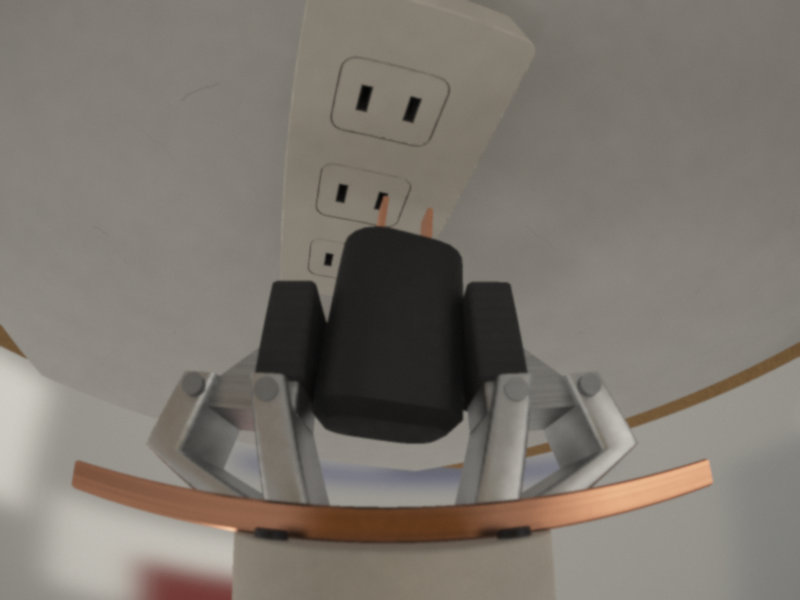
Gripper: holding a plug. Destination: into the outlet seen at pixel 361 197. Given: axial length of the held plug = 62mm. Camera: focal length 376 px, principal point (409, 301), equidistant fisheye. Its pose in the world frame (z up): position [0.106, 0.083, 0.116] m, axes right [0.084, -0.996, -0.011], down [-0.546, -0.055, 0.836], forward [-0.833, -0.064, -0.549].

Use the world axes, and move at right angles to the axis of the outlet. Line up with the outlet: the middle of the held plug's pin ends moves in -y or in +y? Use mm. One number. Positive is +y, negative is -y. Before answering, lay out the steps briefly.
Move right ≈ -13.5 mm, along [-0.04, -1.00, 0.00]
Move away from the camera ≈ 6.9 mm, along [-1.00, 0.04, 0.00]
y: -13.5 × -1.0 + 6.9 × 0.04 = 13.8 mm
So: 13.8
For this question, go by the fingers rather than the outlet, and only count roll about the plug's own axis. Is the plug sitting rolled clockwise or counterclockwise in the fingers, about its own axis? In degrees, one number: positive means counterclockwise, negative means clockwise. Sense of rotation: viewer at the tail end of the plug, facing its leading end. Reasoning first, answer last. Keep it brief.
Across its leading end, its midline runs from (381, 202) to (429, 215)
Square in the fingers, that would run from (380, 207) to (430, 211)
So it's rolled about 14° clockwise
So: -14
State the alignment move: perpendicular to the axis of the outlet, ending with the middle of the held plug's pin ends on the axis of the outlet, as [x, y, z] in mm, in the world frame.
[-6.4, 13.8, 0.0]
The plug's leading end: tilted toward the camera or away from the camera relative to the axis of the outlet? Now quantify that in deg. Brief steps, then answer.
Leading end at (405, 209)
50 mm back along its center line: (388, 377)
If it were straight, that would be at (401, 377)
The difference has a component of 1.8 px away from the camera
At about 1.79 px/mm, that's 1.8 / 1.79 = 1.0 mm
Its tail end leans asin(1.0 / 50) = 1° that way, so its leading end points toward the camera
So: 1 degree toward
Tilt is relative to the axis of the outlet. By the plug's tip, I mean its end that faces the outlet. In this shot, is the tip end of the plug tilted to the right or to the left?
It's tilted to the right.
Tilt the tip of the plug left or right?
Left
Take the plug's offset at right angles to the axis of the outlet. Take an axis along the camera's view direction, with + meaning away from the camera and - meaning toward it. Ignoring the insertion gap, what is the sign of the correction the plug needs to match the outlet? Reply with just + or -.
+
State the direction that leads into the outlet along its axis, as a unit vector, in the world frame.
[0.00, 0.00, -1.00]
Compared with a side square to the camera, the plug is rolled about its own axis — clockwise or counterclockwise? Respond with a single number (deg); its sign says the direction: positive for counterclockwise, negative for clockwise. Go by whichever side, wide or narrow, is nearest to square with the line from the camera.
-12
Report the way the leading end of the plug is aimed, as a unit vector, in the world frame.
[0.02, -0.05, -1.00]
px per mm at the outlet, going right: 3.2
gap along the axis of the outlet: 11.2 mm
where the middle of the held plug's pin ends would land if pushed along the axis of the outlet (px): (406, 184)
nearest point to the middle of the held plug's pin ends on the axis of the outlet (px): (357, 222)
